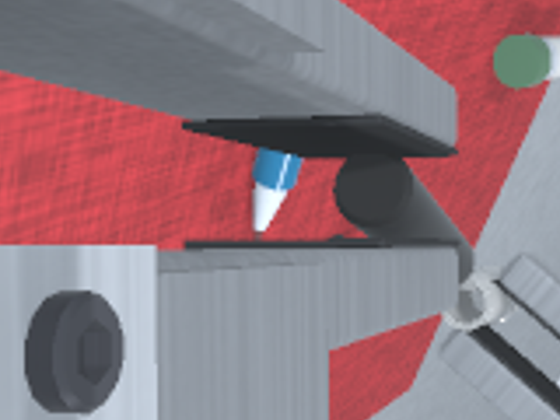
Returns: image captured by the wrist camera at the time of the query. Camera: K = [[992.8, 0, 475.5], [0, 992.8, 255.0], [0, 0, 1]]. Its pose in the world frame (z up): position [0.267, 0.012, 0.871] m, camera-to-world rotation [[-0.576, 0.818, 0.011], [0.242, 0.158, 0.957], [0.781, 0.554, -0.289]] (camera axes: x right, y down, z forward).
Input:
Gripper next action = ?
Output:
Swing the held nozzle's tail end 12° down in the image, pivoting on its leading end. Shift the held nozzle 0.002 m left and 0.004 m down in the image. Then push it straight in.
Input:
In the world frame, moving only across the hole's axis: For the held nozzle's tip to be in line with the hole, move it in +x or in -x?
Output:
+x
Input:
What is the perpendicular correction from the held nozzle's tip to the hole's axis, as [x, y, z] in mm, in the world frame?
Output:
[4.2, 0.5, 0.3]
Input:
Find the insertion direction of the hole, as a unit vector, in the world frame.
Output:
[-0.10, 0.98, -0.15]
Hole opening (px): (465, 303)
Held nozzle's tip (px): (472, 288)
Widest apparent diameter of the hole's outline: 40 px
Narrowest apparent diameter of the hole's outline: 39 px
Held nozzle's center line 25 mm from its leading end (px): (453, 269)
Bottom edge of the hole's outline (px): (465, 323)
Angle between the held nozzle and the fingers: 12°
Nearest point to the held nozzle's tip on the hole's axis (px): (463, 303)
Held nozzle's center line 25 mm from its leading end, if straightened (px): (450, 293)
